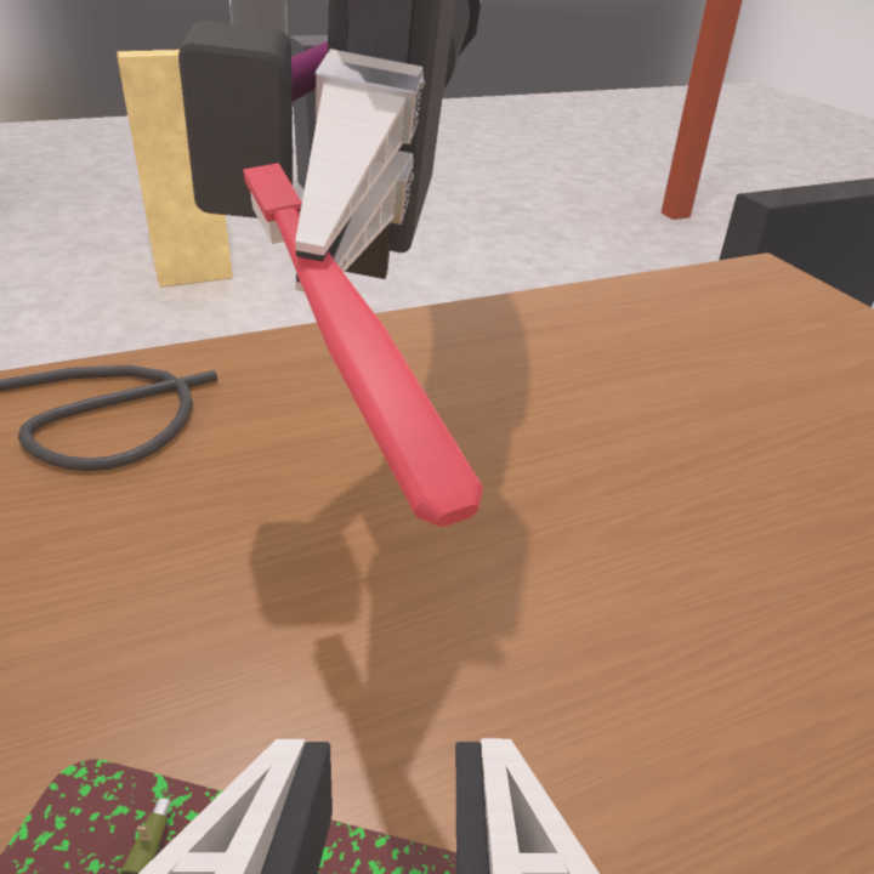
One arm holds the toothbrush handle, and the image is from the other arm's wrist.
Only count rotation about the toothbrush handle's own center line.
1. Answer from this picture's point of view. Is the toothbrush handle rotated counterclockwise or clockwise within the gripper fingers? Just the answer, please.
counterclockwise

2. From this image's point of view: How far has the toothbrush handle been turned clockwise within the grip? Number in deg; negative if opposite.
-4.9
